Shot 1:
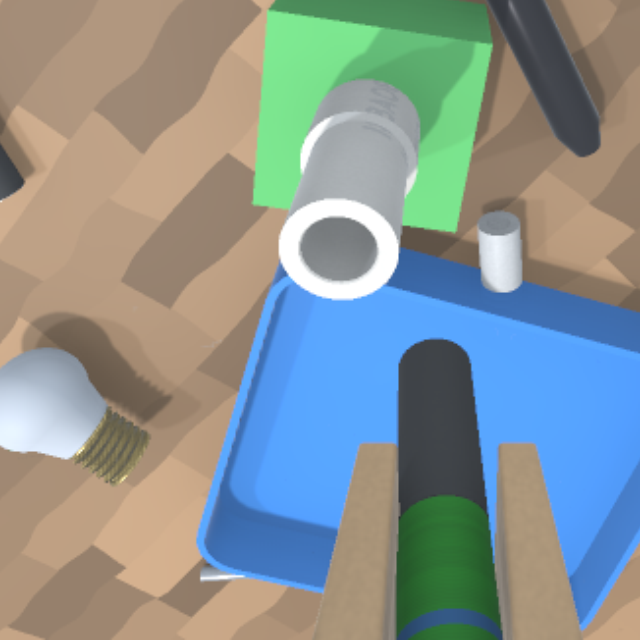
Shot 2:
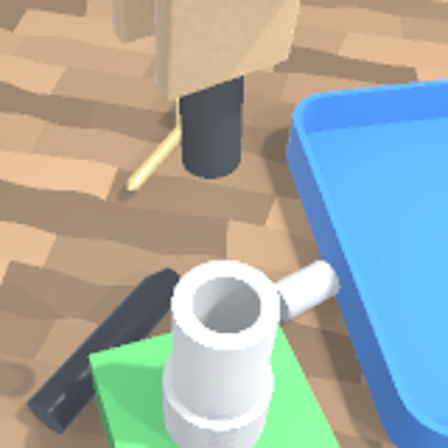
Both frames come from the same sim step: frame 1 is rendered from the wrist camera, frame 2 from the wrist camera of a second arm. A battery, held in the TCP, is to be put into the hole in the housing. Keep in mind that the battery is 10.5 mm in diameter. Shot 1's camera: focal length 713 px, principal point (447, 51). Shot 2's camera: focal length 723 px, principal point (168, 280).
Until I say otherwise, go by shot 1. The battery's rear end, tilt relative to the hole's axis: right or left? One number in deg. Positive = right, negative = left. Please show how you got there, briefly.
Tip at (434, 365)
30 mm back along its center line: (445, 578)
If it were straight, that would be at (429, 583)
The difference has a component of 15.0 px right
At about 9.47 px/mm, that's 15.0 / 9.47 = 1.6 mm
Its rear end leans asin(1.6 / 30) = 3° that way, so its tip points left
Answer: 3

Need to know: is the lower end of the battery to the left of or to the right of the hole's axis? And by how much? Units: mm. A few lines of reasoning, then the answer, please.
Tip at (434, 365), hole at (338, 250)
Gap along the axis ≈ 20.6 mm
Pushed straight in, it lands at (436, 274)
Its miss has a component of 100.0 px right
Scale that way ≈ 5.87 px/mm
Offset = 100.0 / 5.87 = 17.0 mm
Answer: right, 17.0 mm

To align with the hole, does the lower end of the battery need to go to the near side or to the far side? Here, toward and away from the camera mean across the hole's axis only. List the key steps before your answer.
Shot 1: tip at (434, 365), hole at (338, 250)
Shot 2: tip at (211, 160), hole at (226, 303)
Let g be the gap along the axis, d the offset away from shot 1's camera, and s the offset to the right in shot 1
s ≈ 17.0 mm
In shot 1 it looks 12.9 mm out along the axis: 0.6 g + 0.79 d - 0.09 s = 12.9
In shot 2 it looks -5.5 mm across the axis (right is positive): 0.89 d - 0.46 s = -5.5
Solving: g = 20.6 mm, d = 2.6 mm
Answer: near side
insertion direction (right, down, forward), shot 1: [0.00, -0.35, 0.94]
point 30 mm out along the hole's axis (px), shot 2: (238, 192)
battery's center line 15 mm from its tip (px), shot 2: (211, 90)
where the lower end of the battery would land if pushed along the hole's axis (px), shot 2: (206, 234)

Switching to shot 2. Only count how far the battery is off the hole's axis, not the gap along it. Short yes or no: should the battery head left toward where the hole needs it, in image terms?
No

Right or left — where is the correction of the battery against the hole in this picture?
Right
